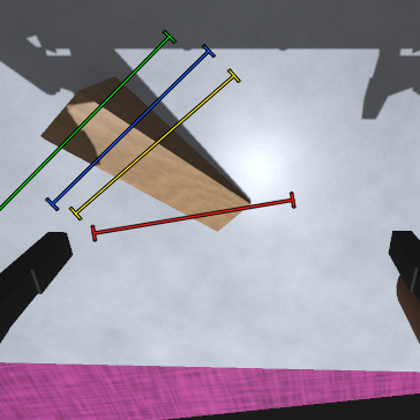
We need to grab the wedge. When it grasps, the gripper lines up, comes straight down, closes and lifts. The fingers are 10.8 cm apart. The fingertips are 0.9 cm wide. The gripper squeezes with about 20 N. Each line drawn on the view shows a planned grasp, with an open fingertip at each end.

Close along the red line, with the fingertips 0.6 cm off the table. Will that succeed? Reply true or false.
false
